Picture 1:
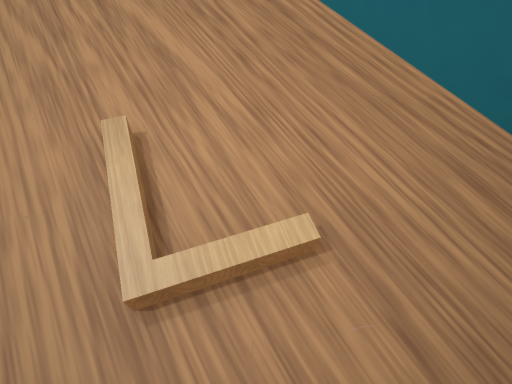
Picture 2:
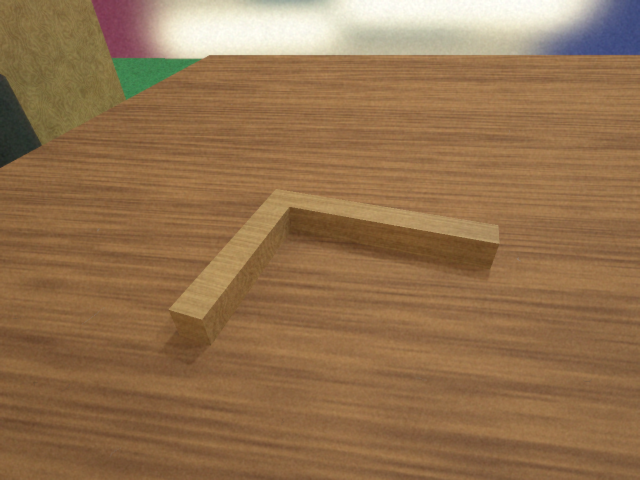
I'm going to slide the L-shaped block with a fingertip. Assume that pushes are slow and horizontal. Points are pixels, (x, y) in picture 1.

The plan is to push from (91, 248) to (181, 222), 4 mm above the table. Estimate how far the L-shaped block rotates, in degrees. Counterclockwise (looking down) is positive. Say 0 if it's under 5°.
0
